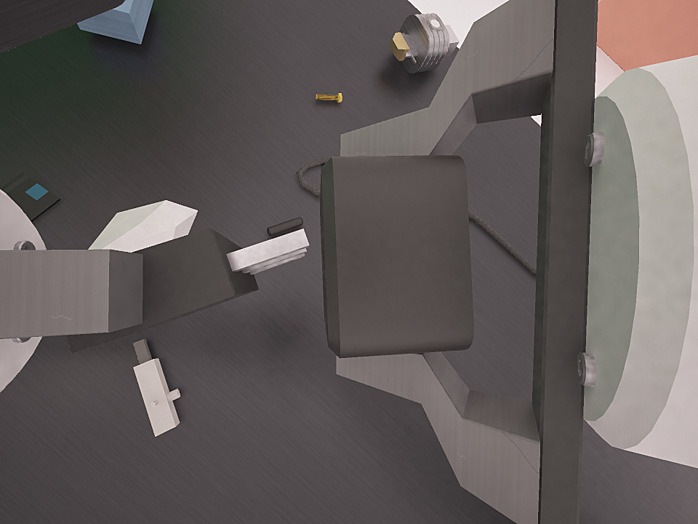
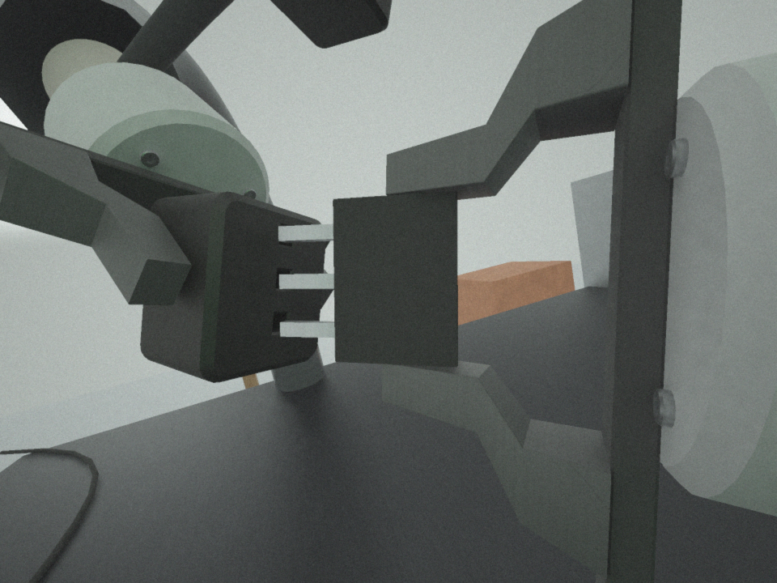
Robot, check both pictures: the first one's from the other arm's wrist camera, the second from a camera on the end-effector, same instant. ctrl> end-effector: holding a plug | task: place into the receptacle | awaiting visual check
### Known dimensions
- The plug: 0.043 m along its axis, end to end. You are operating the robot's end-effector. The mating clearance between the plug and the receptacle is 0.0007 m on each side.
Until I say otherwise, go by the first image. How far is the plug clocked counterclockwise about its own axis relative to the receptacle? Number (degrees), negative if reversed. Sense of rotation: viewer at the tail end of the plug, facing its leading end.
2

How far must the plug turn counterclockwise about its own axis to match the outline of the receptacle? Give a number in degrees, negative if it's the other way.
-2

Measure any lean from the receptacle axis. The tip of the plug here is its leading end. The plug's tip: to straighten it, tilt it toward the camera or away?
Toward, by 6°.

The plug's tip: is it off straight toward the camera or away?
Away, by 6°.

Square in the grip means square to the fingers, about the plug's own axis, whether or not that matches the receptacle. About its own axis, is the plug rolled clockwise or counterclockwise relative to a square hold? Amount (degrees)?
0°

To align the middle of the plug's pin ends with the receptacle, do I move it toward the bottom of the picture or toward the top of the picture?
Down

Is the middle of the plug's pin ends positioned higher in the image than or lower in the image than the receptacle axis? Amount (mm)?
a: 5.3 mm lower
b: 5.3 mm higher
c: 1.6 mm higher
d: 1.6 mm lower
b

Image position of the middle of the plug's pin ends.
[304, 245]

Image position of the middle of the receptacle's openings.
[323, 265]

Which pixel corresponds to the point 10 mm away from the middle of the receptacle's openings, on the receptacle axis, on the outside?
[283, 267]

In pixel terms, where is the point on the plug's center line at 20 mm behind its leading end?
[225, 272]

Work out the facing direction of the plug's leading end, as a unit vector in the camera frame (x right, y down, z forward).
[0.93, -0.33, 0.17]

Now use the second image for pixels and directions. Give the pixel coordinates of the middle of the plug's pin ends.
[282, 281]

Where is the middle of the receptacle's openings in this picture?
[284, 279]

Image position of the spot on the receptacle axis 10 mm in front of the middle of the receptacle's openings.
[312, 282]

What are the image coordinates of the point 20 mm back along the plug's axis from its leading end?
[358, 280]

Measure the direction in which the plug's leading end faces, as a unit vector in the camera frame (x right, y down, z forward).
[-0.98, 0.01, 0.21]

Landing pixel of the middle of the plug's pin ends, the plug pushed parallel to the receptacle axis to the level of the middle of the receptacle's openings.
[269, 280]

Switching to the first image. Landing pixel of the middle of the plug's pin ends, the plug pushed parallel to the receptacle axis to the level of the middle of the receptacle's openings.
[322, 244]

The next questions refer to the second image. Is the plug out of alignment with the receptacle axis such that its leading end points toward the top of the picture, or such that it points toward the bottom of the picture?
Down

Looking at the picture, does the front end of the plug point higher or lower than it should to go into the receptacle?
lower
